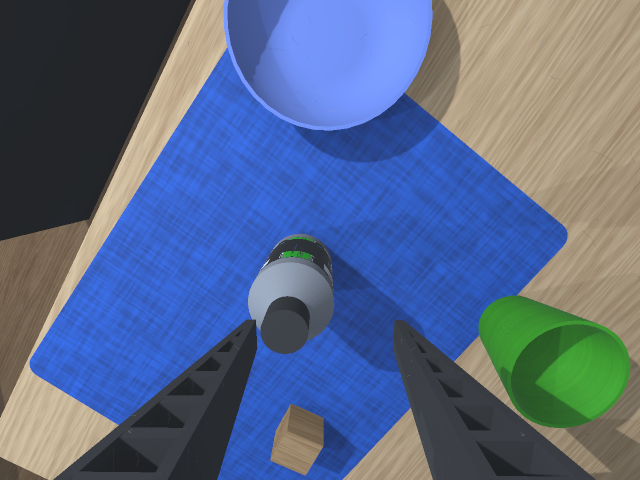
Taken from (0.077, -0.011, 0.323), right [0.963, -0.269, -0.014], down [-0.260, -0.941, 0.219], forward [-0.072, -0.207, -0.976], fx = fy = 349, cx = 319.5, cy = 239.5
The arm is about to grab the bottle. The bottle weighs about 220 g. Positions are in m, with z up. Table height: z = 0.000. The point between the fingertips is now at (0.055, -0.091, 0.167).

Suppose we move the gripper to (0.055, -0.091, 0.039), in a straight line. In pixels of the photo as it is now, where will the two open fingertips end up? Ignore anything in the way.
(285, 261) and (364, 261)

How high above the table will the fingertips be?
0.039 m

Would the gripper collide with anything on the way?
Yes
